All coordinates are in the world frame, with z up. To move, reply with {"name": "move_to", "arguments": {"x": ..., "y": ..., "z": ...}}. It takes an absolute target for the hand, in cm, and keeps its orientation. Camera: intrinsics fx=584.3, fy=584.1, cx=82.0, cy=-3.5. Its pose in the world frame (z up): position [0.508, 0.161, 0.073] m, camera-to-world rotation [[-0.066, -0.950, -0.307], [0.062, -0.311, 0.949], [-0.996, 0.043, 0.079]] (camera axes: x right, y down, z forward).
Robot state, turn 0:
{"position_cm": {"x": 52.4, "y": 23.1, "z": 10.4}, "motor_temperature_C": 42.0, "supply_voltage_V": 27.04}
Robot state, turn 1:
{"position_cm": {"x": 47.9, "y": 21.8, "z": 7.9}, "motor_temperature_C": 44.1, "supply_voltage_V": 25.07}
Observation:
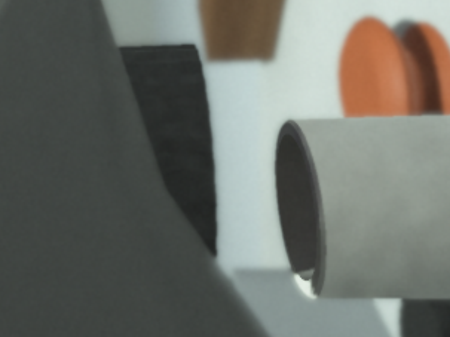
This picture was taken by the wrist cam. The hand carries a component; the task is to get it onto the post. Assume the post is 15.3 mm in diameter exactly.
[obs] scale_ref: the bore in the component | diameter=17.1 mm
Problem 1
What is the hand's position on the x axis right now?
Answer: 47.9
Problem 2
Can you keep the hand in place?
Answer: {"name": "move_to", "arguments": {"x": 47.9, "y": 21.8, "z": 7.9}}
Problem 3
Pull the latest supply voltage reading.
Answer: 25.07 V
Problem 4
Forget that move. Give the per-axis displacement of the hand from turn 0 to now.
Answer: {"x": -4.5, "y": -1.3, "z": -2.5}
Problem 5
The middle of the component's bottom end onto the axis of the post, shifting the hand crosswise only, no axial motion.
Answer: {"name": "move_to", "arguments": {"x": 47.6, "y": 21.4, "z": 7.9}}
